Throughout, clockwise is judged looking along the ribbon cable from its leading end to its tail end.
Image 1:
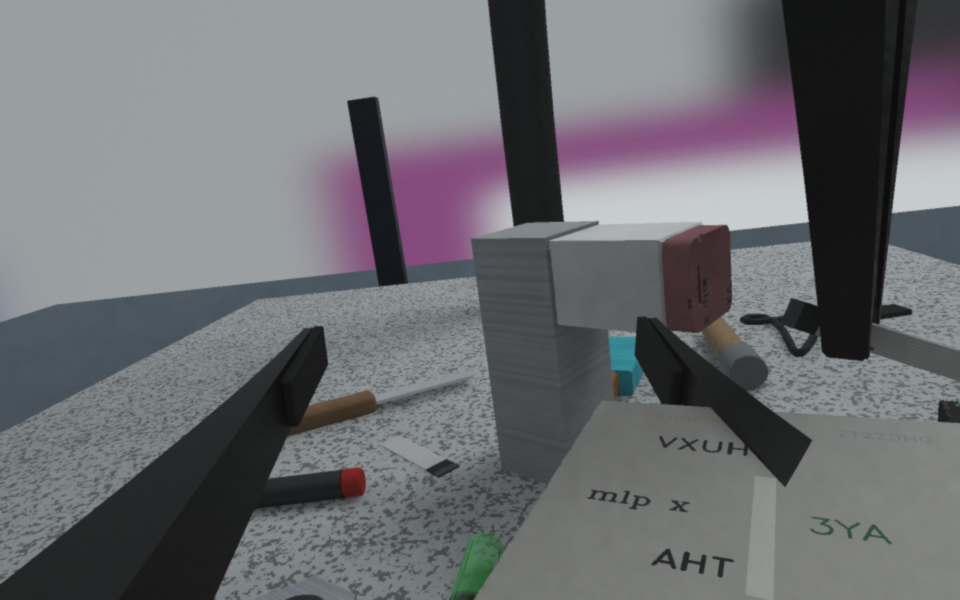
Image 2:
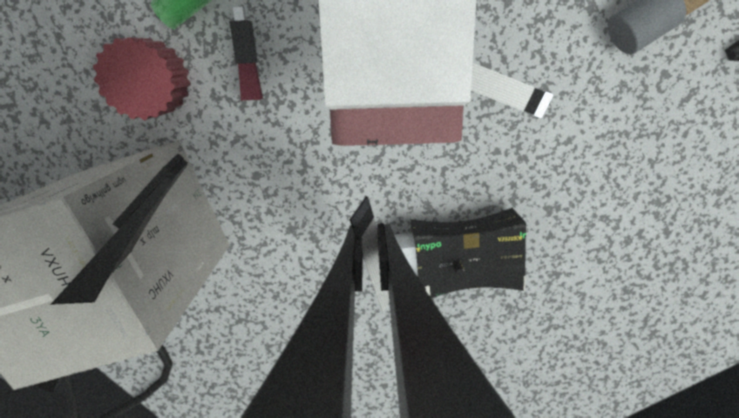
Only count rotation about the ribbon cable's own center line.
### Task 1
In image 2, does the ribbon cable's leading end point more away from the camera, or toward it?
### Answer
toward
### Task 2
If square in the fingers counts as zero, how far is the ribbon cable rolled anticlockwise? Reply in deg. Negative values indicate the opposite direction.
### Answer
-28
